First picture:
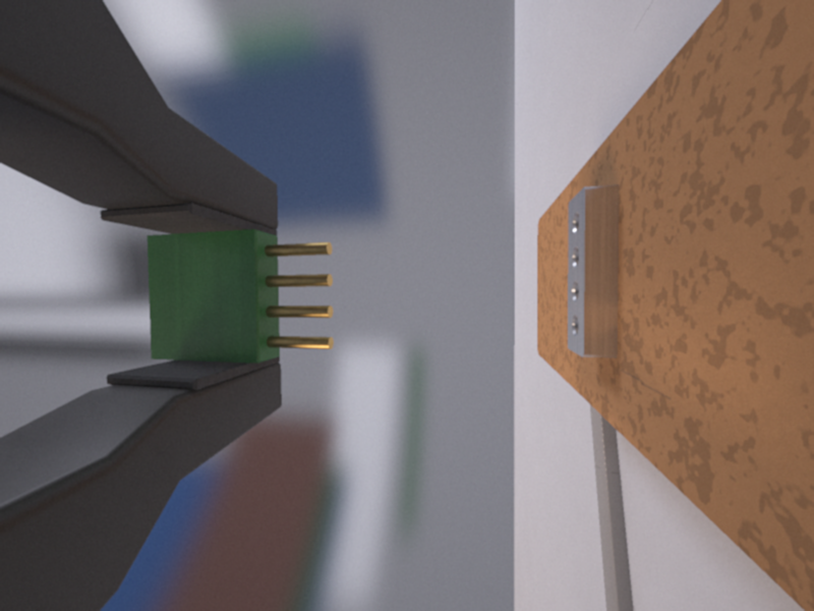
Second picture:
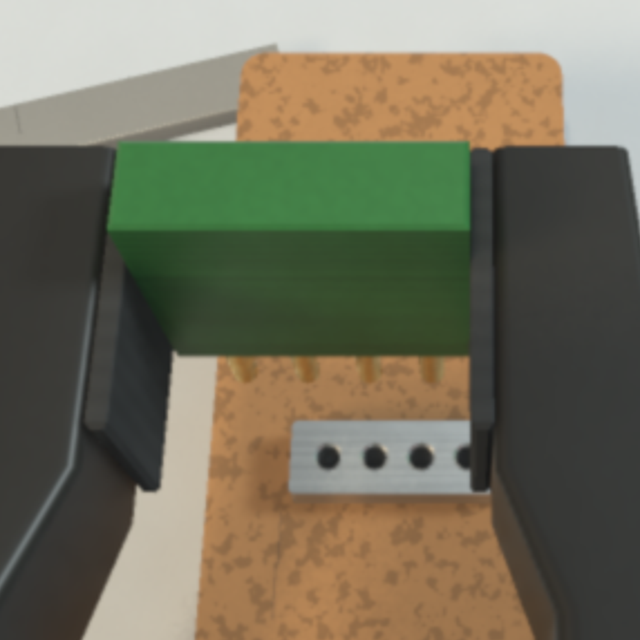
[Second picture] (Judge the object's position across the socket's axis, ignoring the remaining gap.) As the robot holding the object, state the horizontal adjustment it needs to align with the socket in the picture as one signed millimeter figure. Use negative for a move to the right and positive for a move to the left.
-4 mm
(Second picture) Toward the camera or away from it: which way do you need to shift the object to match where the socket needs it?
Away
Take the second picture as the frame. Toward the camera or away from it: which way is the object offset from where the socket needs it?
Toward
